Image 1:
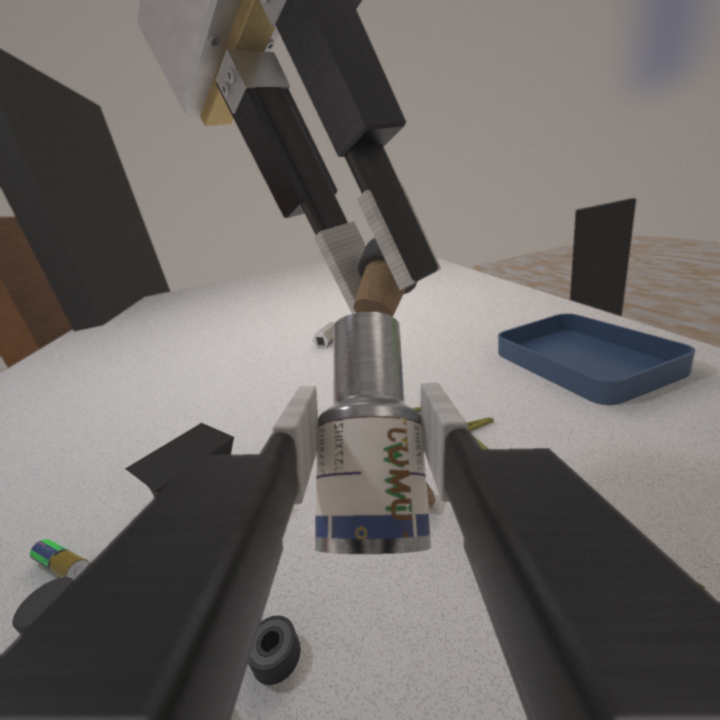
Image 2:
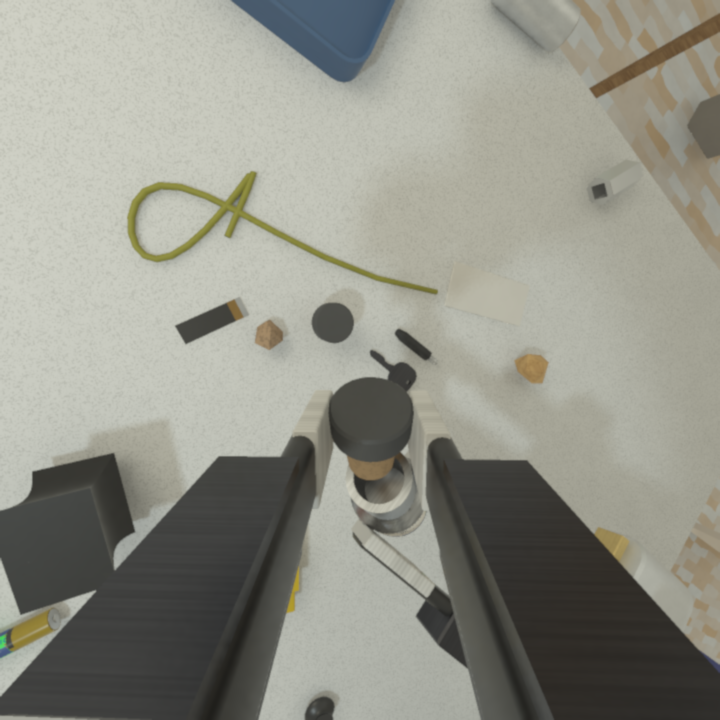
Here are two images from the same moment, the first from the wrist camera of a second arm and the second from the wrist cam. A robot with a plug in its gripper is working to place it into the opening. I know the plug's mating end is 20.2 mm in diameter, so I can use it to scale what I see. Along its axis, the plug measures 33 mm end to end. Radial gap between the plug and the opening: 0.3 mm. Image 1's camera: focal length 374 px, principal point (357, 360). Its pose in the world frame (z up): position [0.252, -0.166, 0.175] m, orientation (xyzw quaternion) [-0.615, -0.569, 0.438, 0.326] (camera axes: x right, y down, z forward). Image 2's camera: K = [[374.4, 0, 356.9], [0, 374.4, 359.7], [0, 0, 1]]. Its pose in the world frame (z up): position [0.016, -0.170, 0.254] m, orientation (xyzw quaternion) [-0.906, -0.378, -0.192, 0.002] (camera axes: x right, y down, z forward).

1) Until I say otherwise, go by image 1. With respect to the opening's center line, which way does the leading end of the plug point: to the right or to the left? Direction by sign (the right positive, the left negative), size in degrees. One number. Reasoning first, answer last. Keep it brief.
Leading end at (372, 312)
20 mm back along its center line: (386, 277)
If it were straight, that would be at (371, 273)
The difference has a component of 14.7 px to the right
At about 2.21 px/mm, that's 14.7 / 2.21 = 6.7 mm
Its rear end leans asin(6.7 / 20) = 20° that way, so its leading end points to the left
=> -20
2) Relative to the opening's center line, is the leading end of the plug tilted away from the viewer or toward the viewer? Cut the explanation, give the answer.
toward
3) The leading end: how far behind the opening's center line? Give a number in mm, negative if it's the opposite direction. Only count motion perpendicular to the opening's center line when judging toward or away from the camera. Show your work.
Image 1: leading end at (372, 312), opening at (366, 327)
Image 2: leading end at (370, 459), opening at (378, 476)
Let g be the gap along the axis, d the offset away from image 1's camera, and s the offset to the right in image 1
s ≈ 2.8 mm
In image 1 it looks 6.6 mm out along the axis: 0.89 g - 0.45 d = 6.6
In image 2 it looks 7.1 mm out along the axis: 0.21 g + 0.93 d + 0.29 s = 7.1
Solving: g = 9.7 mm, d = 4.6 mm
=> 4.6
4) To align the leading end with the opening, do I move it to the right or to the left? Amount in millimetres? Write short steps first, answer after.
Leading end at (372, 312), opening at (366, 327)
Gap along the axis ≈ 9.7 mm
Pushed straight in, it lands at (373, 332)
Its miss has a component of 6.6 px to the right
Scale that way ≈ 2.4 px/mm
Offset = 6.6 / 2.4 = 2.8 mm
=> left, 2.8 mm
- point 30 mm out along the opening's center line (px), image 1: (365, 267)
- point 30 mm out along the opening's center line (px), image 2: (367, 460)
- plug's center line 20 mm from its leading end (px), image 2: (370, 428)
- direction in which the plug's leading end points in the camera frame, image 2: [0.02, 0.72, 0.70]
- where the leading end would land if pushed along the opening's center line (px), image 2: (373, 464)
